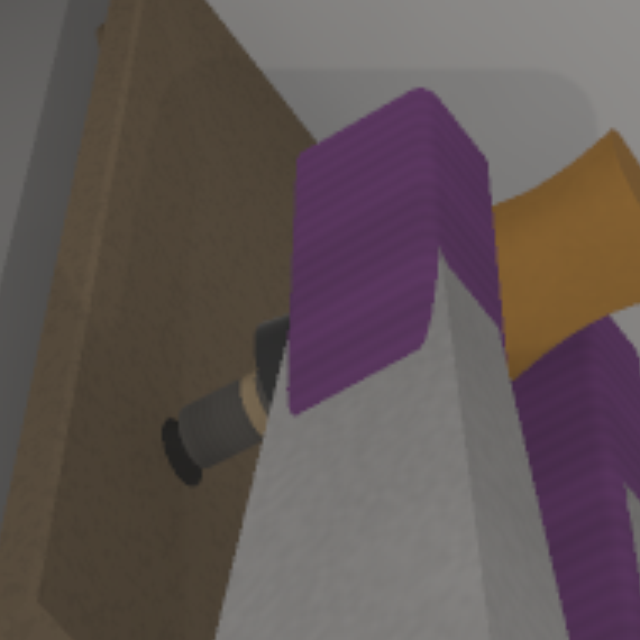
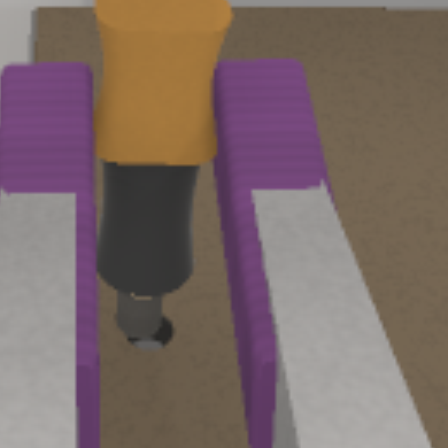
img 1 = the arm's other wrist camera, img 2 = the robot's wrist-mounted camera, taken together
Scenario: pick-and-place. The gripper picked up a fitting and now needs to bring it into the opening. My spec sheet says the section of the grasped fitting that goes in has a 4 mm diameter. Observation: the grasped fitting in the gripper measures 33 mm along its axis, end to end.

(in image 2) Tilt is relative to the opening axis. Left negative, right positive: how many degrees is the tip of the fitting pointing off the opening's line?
-2°
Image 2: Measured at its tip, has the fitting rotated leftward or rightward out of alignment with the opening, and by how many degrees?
Leftward, 2°
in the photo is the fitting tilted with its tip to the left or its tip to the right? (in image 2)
left
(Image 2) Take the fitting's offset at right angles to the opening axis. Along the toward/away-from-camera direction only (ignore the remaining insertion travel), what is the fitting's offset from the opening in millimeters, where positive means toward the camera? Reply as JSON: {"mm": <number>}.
{"mm": 0.8}
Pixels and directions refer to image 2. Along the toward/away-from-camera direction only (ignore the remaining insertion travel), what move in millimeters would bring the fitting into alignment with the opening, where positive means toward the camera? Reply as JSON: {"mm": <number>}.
{"mm": -0.8}
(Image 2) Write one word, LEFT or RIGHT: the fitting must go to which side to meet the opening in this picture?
RIGHT
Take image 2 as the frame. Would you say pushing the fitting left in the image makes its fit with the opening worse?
Yes
